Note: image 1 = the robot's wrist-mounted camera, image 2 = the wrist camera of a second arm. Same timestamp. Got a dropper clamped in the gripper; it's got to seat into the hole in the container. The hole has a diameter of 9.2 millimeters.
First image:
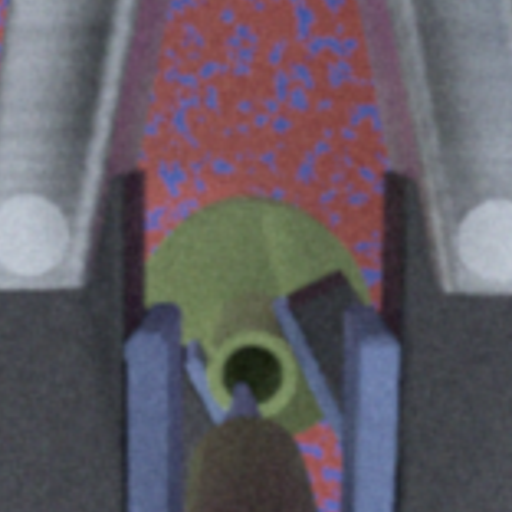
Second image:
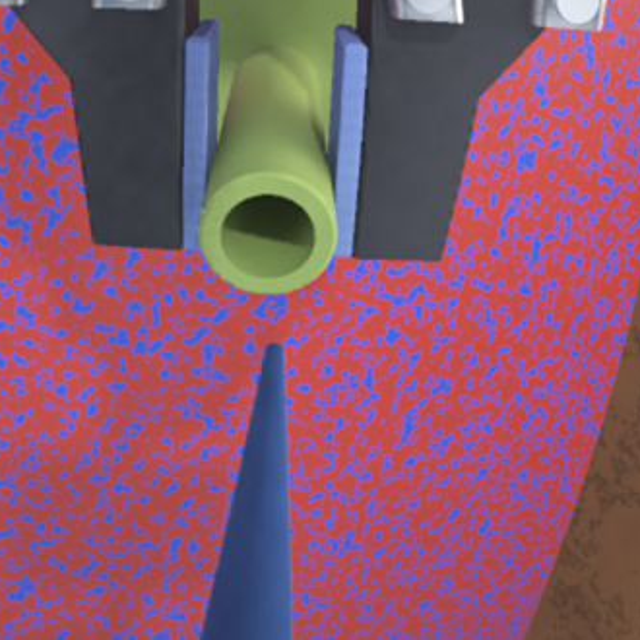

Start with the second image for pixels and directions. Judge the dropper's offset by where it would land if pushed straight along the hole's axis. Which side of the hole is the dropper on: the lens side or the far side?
the far side
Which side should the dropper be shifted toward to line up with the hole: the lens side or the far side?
the lens side
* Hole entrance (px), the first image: (252, 375)
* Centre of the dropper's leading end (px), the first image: (241, 389)
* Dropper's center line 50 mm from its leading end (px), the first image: (247, 468)
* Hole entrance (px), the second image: (267, 237)
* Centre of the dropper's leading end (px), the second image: (274, 350)
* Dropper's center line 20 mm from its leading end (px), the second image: (256, 548)
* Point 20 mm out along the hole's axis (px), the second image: (260, 361)
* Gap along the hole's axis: 16.4 mm
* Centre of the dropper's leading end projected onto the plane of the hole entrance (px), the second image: (277, 251)
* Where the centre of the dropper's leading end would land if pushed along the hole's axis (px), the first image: (241, 368)
